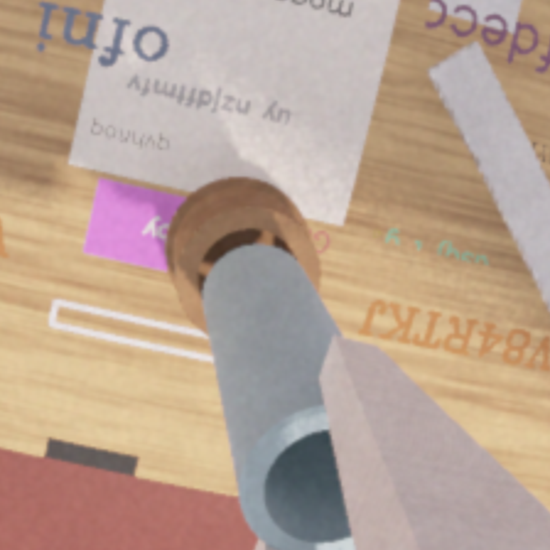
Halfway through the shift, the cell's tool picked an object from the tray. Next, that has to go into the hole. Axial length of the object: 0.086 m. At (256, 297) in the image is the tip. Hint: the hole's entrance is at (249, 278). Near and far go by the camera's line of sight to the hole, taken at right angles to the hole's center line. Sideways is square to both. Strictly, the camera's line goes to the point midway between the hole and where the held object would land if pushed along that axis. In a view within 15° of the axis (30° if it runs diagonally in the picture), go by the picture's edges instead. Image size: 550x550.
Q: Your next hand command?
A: It's lined up and straight, so push it straight in.
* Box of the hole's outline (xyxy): [197, 228, 300, 327]
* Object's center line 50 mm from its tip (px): (290, 385)
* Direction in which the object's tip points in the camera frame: [0.00, -0.18, 0.98]
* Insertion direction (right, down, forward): [0.00, -0.17, 0.98]
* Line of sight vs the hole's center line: 17°
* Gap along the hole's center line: 15.0 mm
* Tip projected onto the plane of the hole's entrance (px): (249, 278)
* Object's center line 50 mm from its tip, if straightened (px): (290, 385)
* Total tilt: 0°
